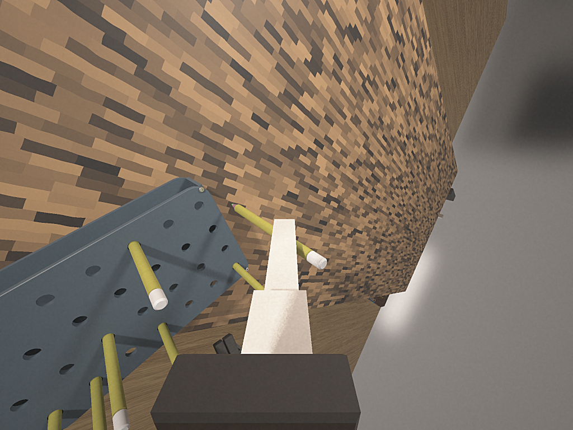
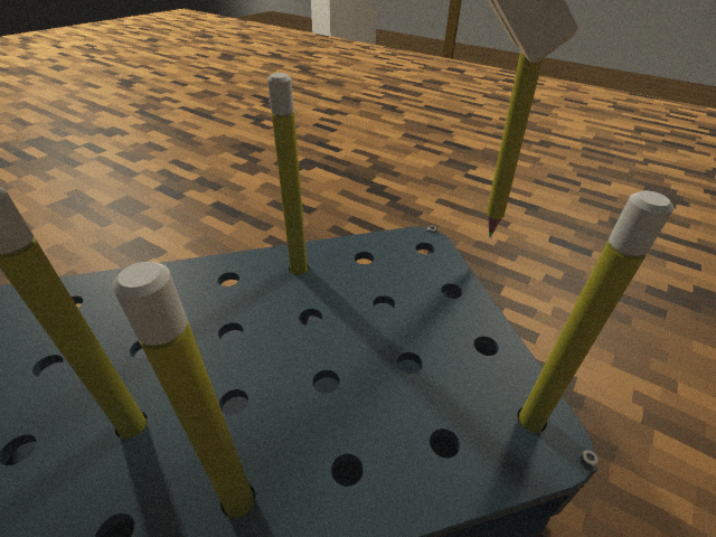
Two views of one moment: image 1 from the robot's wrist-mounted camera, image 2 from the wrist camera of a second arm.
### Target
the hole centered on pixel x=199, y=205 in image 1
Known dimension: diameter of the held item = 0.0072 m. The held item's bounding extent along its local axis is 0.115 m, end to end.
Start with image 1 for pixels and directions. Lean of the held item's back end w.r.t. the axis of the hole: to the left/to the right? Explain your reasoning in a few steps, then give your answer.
Leading end at (231, 204)
50 mm back along its center line: (261, 223)
If it were straight, that would be at (263, 222)
The difference has a component of 2.1 px to the left
At about 1.11 px/mm, that's 2.1 / 1.11 = 1.9 mm
Its back end leans asin(1.9 / 50) = 2° that way, so its leading end points to the right
So: Left
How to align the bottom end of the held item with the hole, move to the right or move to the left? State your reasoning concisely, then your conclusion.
Leading end at (231, 204), hole at (199, 205)
Gap along the axis ≈ 10.1 mm
Pushed straight in, it lands at (226, 201)
Its miss has a component of 28.0 px to the right
Scale that way ≈ 1.06 px/mm
Offset = 28.0 / 1.06 = 26.4 mm
So: Left
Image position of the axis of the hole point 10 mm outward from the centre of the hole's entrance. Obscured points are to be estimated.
(203, 209)
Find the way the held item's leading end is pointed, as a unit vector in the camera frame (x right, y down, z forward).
[-0.64, -0.32, 0.70]
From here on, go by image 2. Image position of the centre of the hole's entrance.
(425, 248)
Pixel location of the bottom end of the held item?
(490, 237)
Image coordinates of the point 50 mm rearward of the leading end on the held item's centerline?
(516, 122)
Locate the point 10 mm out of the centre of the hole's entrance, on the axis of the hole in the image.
(427, 230)
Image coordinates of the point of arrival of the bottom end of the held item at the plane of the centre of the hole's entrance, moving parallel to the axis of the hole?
(485, 255)
